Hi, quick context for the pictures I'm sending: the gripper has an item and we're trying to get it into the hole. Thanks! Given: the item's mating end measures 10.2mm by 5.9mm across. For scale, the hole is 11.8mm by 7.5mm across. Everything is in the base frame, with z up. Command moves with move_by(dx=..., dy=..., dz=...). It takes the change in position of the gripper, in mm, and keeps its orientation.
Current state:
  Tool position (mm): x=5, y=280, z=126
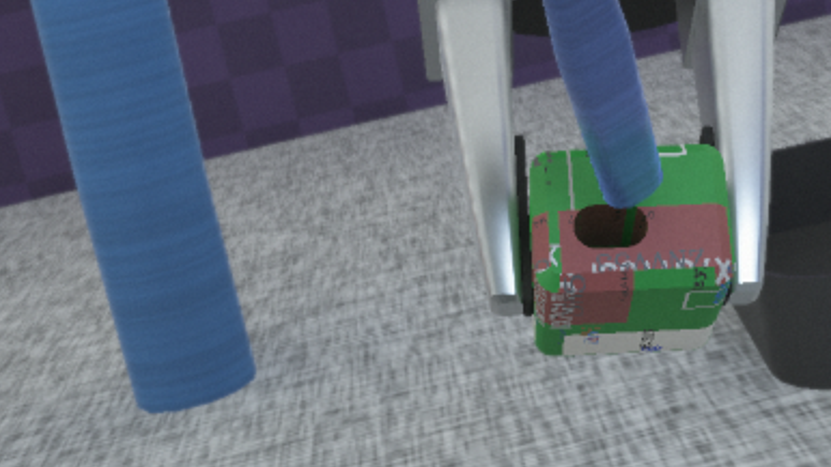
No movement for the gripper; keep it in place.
move_by(dx=0, dy=0, dz=0)
